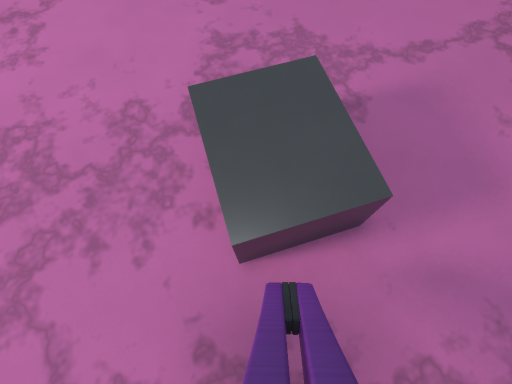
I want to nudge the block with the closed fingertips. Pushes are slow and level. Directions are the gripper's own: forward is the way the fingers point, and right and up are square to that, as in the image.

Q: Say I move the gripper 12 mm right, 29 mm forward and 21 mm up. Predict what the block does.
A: It slides, and turns counterclockwise by about 5° (seen from above).

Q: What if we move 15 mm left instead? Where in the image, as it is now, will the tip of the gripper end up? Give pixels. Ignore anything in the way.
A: (248, 288)
